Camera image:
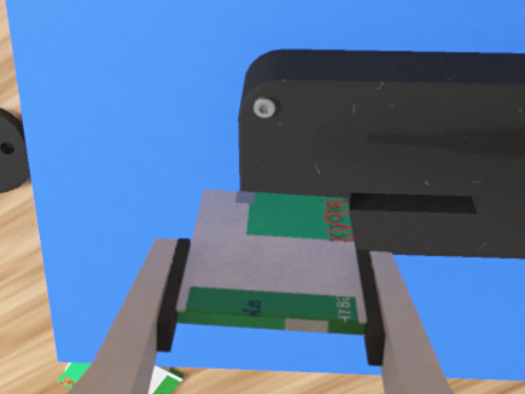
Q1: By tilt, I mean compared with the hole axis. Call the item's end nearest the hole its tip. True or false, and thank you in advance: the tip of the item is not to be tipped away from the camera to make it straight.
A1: True
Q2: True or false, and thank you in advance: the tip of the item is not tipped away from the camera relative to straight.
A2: False
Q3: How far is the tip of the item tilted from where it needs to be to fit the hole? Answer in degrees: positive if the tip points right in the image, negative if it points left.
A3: -2°
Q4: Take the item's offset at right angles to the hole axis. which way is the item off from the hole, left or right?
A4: left
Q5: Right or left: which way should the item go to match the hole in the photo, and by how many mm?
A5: Right, 25 mm
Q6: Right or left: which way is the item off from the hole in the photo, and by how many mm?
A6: Left, 25 mm
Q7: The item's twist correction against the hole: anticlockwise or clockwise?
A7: The twist correction is anticlockwise.
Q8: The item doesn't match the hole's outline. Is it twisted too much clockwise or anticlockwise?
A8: clockwise
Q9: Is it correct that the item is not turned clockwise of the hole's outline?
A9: No
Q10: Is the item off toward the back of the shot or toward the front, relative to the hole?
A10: Toward the front
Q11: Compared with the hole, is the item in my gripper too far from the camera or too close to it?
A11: It's too close to the camera.
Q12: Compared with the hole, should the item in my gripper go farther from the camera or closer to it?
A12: It should go farther from the camera.
